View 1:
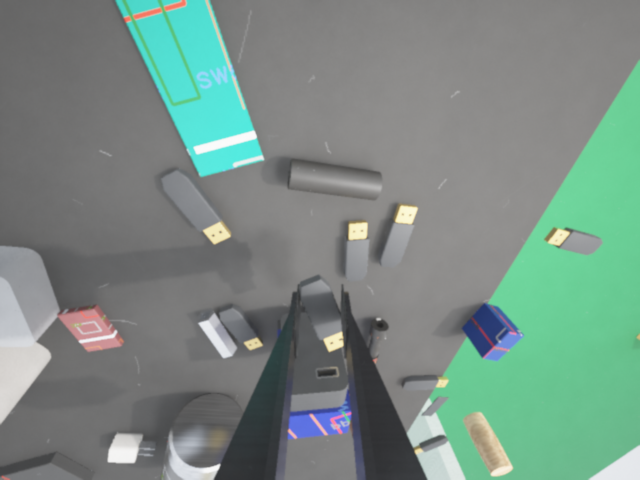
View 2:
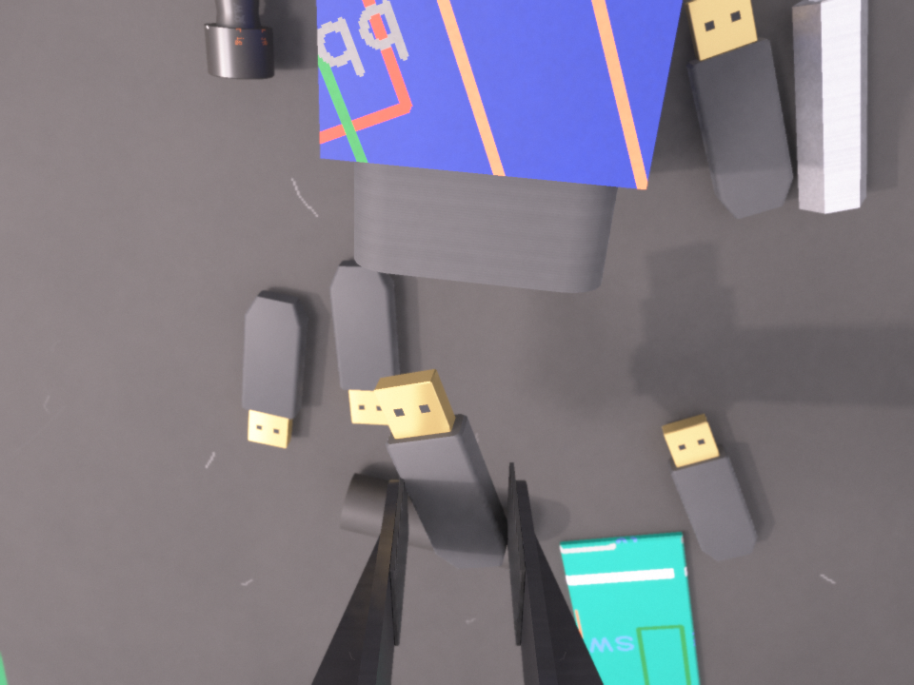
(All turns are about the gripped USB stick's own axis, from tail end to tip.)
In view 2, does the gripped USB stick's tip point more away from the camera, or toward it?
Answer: Toward
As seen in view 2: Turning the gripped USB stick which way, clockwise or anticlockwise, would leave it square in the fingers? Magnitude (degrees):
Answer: 12 deg anticlockwise
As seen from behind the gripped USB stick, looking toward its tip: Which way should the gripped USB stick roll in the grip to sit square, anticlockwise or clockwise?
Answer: Clockwise
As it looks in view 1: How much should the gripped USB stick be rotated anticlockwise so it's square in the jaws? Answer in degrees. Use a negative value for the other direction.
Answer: -12
